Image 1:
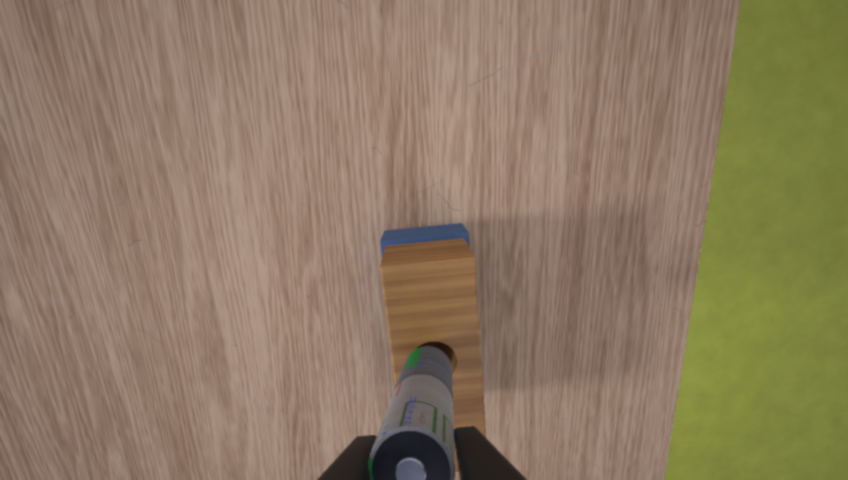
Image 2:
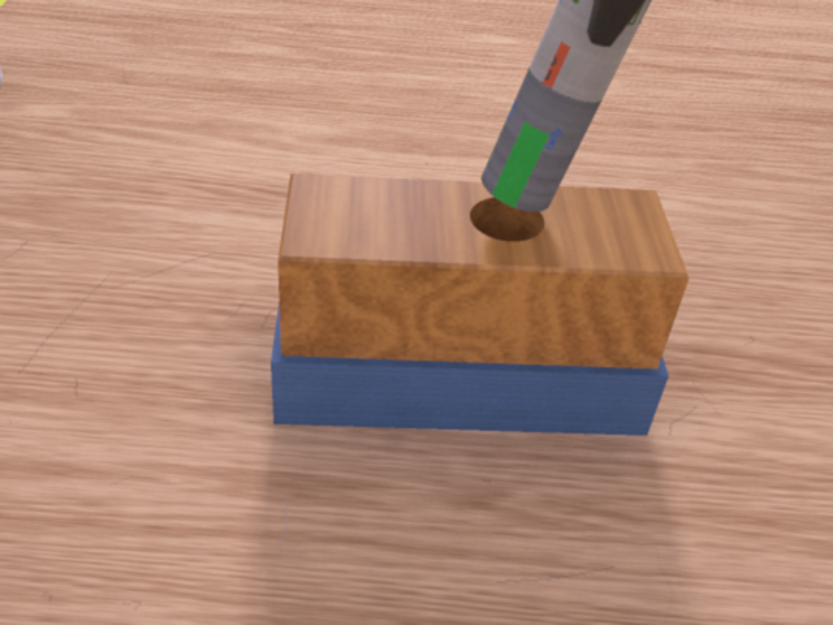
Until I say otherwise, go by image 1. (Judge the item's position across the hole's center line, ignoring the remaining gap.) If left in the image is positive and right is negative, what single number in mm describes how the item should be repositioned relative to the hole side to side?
-2.8 mm
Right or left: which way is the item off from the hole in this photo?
It's off to the left.
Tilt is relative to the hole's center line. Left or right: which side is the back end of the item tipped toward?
Left
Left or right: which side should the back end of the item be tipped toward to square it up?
Right
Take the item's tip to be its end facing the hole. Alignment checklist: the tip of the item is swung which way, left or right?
right
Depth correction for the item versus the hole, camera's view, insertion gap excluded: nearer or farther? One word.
farther
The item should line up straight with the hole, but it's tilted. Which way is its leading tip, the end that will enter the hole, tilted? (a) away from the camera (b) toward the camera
a
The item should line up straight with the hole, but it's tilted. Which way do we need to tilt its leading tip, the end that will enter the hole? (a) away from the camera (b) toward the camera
b
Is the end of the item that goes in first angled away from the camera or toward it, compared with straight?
away
